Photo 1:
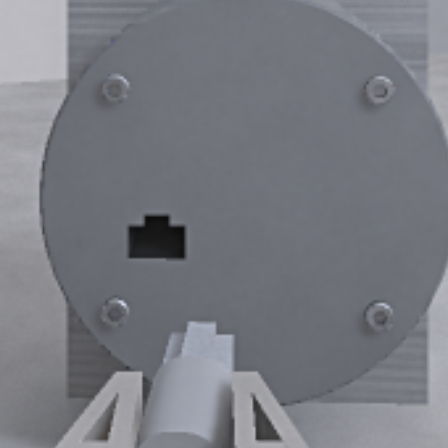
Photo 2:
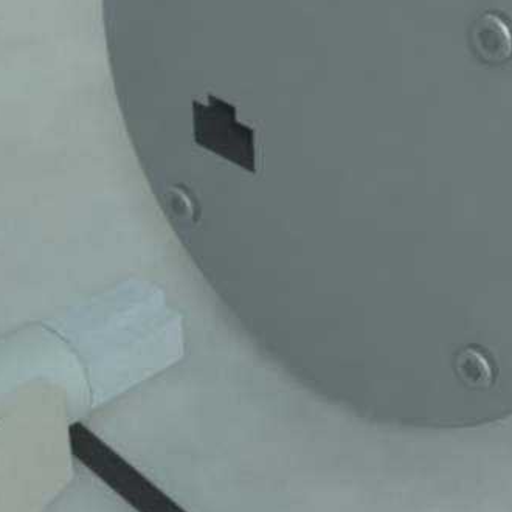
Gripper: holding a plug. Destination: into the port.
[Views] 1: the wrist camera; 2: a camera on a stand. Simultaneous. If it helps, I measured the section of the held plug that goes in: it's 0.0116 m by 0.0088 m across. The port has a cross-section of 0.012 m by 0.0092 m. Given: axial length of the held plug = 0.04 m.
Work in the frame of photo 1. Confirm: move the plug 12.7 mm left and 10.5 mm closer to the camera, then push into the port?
Not yet. Tilt the plug's back end 3° right, pivoting on its tip. Then make that move, and guide it straight in.
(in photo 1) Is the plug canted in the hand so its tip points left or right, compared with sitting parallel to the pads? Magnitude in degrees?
right, 5°
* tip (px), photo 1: (202, 351)
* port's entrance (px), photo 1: (156, 242)
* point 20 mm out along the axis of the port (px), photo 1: (146, 277)
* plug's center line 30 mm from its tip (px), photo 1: (185, 436)
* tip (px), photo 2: (155, 316)
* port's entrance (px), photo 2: (223, 136)
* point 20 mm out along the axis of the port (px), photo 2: (109, 194)
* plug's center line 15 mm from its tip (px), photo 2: (59, 367)
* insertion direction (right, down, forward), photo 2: [0.65, -0.40, 0.64]
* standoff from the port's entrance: 22.8 mm
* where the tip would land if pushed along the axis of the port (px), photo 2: (280, 242)
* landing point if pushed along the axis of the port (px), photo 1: (207, 303)
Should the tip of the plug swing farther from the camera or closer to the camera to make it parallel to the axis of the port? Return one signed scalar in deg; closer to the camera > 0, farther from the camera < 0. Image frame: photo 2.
-2
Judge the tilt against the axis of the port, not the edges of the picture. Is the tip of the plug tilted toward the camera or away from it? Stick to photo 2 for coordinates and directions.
toward
